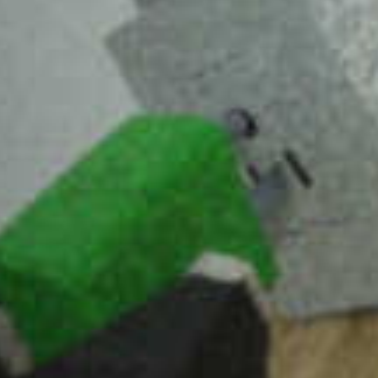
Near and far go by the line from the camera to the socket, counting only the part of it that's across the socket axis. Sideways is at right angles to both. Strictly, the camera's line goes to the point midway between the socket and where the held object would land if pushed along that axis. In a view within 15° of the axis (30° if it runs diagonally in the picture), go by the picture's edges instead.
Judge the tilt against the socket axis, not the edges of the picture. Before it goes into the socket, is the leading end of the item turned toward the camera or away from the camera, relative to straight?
away

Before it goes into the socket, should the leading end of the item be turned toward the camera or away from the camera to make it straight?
toward

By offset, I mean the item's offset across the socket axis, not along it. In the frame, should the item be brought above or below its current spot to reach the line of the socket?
Below

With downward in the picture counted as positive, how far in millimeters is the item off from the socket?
-2 mm

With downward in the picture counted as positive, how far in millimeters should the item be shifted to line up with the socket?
+2 mm

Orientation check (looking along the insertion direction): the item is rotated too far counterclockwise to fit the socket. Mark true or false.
False

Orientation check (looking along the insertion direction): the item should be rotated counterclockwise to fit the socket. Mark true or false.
True

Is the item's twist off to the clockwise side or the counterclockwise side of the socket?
clockwise
